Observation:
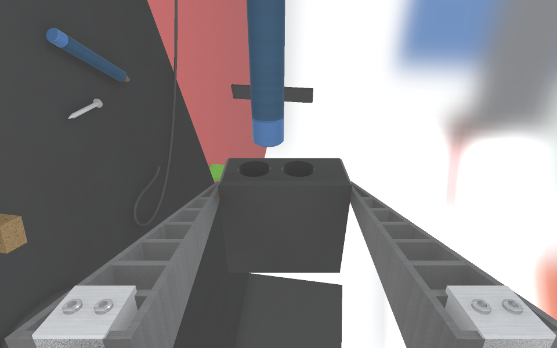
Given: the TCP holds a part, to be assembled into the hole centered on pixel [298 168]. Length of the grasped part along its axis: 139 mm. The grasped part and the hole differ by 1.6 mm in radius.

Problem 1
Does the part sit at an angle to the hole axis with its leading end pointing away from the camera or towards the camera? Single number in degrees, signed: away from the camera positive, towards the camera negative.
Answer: 0
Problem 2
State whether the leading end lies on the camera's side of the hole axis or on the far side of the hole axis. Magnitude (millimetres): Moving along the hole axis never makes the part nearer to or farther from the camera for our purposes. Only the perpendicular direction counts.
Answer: 9.2 mm to the camera's side
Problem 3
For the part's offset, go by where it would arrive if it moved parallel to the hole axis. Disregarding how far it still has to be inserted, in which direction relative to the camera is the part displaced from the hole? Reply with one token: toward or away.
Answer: toward
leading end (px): [268, 141]
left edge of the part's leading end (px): [254, 141]
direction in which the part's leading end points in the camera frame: [0.00, 0.87, 0.49]
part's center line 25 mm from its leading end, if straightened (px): [267, 93]
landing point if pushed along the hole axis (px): [268, 176]
